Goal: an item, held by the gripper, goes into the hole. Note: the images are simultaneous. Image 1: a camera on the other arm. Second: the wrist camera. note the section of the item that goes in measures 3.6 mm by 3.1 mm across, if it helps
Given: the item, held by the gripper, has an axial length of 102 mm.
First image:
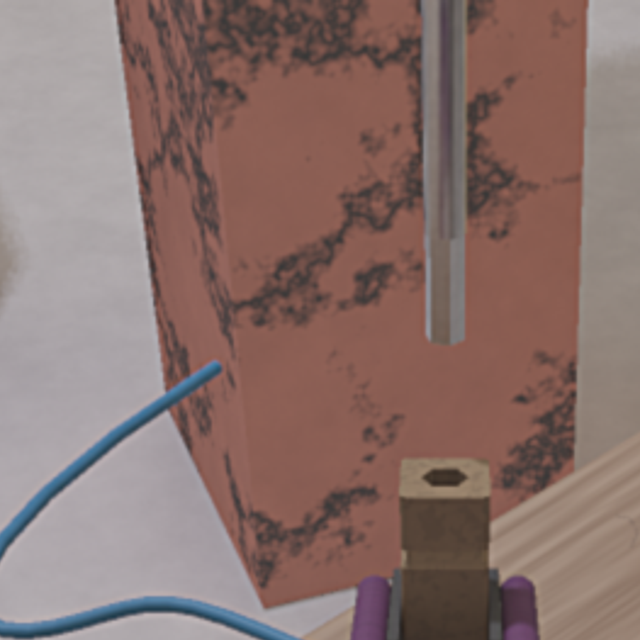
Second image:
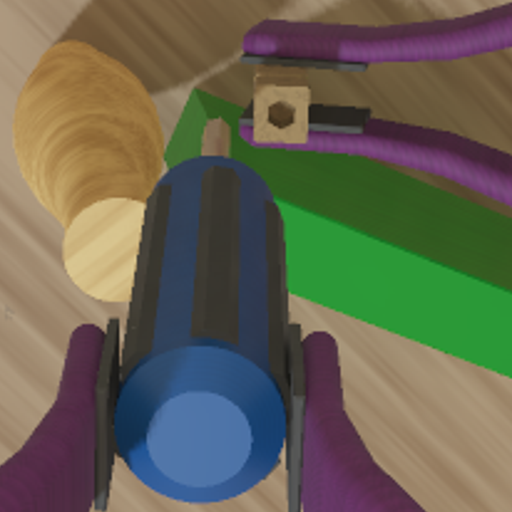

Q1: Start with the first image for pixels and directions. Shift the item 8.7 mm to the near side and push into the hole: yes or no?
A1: No. Twist the item 16 degrees counterclockwise, as seen from its tail end. Then make that move, and push it straight in.

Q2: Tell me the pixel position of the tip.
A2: x=445, y=339

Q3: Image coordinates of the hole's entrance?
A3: x=445, y=477

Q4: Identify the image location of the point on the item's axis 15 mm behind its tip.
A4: x=444, y=176

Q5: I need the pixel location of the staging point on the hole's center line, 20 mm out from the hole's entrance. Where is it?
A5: x=443, y=262

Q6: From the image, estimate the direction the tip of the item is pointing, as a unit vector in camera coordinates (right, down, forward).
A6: [0.00, 0.85, 0.53]

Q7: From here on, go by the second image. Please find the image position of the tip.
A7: x=216, y=130

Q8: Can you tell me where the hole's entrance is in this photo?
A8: x=281, y=114

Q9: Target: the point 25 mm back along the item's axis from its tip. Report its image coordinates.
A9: x=213, y=184

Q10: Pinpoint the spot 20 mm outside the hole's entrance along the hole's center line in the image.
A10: x=283, y=154

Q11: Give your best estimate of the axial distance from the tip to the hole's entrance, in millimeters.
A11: 9.4

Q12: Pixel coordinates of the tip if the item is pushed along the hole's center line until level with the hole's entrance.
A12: x=217, y=112

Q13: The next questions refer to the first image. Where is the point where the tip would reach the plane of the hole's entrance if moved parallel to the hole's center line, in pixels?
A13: x=446, y=433
